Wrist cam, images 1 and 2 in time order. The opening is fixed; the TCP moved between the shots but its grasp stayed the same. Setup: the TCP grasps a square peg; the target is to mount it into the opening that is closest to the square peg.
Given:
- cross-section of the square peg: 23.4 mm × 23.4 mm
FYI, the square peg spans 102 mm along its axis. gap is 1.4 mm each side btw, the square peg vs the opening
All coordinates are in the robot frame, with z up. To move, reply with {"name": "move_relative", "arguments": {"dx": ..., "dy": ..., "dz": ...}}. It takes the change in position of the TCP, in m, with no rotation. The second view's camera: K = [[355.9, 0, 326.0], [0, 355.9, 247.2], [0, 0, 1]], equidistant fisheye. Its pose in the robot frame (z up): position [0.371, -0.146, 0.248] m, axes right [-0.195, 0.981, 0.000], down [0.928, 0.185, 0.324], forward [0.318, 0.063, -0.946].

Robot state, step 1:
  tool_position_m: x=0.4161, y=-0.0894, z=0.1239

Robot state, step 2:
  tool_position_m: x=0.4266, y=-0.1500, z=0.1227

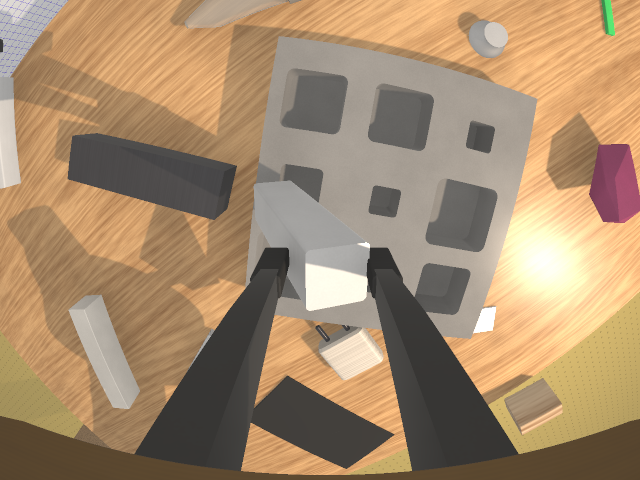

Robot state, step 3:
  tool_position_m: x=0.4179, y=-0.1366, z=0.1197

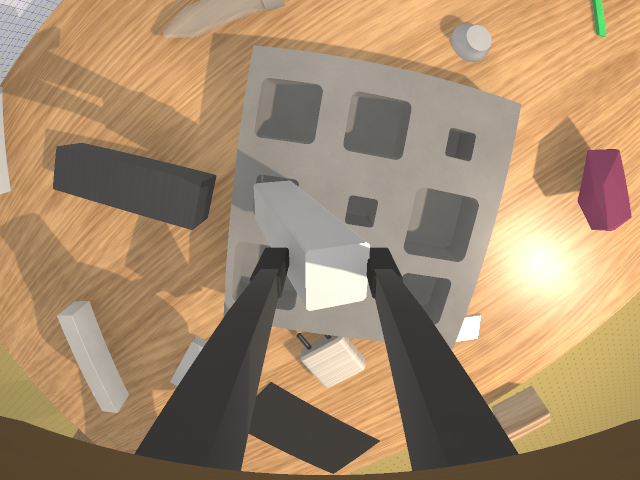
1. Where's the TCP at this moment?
x=0.4179, y=-0.1366, z=0.1197

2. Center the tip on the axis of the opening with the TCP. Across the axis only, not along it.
{"name": "move_relative", "arguments": {"dx": -0.0007, "dy": 0.0000, "dz": 0.0000}}

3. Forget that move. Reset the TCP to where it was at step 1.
{"name": "move_relative", "arguments": {"dx": -0.0018, "dy": 0.0472, "dz": 0.0042}}
